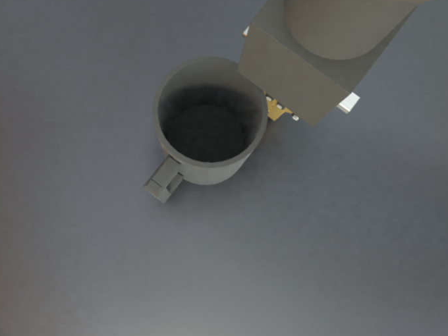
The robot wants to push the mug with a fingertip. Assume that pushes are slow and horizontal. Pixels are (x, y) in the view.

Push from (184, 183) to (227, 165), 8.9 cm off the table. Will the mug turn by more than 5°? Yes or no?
Yes
